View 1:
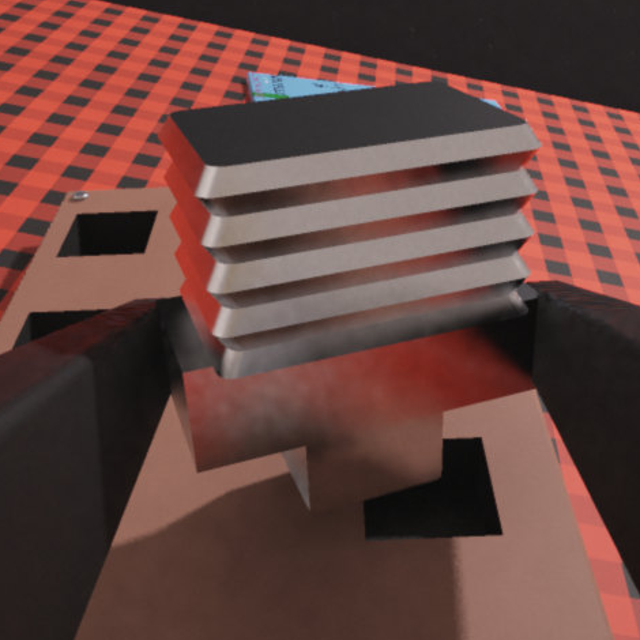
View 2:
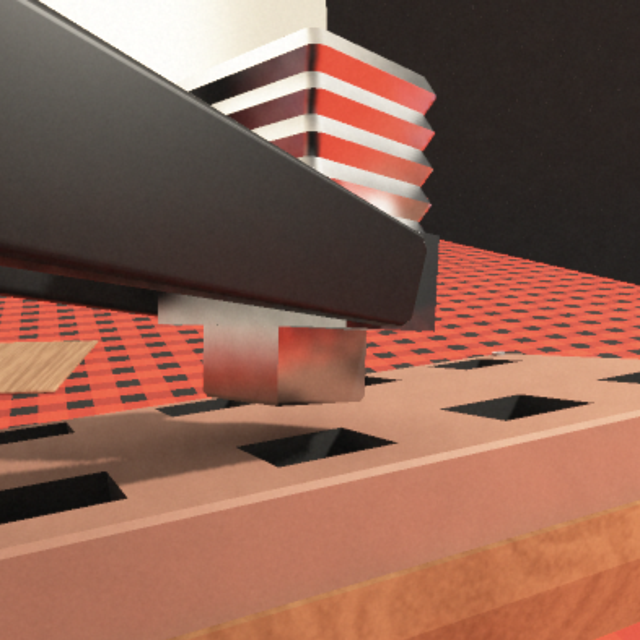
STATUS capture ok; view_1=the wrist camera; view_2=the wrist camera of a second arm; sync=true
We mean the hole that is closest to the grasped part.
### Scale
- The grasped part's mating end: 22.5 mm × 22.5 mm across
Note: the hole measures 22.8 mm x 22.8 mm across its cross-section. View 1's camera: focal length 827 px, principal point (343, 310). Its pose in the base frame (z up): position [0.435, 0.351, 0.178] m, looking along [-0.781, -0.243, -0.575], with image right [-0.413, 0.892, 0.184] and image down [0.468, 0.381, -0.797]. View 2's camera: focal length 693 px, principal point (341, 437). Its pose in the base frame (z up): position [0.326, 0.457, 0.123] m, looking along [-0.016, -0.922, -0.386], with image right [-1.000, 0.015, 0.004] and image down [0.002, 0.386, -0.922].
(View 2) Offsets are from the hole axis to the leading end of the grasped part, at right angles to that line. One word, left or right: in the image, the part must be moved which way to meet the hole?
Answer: right
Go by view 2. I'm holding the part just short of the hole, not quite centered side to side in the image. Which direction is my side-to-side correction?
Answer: Rightward.
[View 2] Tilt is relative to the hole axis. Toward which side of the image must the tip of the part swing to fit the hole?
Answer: Right
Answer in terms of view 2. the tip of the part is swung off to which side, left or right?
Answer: left
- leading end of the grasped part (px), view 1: (352, 458)
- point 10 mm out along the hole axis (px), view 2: (307, 391)
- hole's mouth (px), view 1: (427, 485)
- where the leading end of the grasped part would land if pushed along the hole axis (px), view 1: (353, 488)
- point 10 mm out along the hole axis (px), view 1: (428, 445)
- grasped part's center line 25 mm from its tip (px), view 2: (286, 270)
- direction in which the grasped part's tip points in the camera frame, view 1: [0.03, 0.88, 0.47]
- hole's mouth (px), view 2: (313, 445)
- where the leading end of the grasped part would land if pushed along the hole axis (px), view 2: (287, 435)
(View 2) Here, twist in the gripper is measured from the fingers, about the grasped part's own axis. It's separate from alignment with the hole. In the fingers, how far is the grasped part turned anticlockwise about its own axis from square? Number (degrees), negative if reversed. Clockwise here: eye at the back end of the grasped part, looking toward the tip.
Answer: 19
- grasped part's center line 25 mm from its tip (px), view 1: (348, 331)
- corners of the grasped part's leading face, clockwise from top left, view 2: (207, 396), (288, 393), (360, 401), (277, 406)
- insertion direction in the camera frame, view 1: [0.04, 0.81, 0.59]
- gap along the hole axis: 7.4 mm
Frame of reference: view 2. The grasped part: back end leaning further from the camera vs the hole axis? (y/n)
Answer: yes
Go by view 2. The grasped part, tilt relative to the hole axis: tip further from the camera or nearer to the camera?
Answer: nearer
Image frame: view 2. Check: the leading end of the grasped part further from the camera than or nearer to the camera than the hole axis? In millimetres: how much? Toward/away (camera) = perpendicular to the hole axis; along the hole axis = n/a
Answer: 12.1 mm further
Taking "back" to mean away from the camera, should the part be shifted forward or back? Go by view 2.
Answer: forward
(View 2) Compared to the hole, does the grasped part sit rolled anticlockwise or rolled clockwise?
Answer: anticlockwise
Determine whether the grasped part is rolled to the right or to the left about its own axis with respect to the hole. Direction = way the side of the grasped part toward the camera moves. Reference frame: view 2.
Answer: right
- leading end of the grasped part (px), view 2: (283, 399)
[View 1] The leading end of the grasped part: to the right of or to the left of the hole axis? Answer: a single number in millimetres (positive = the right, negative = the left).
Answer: -12.9
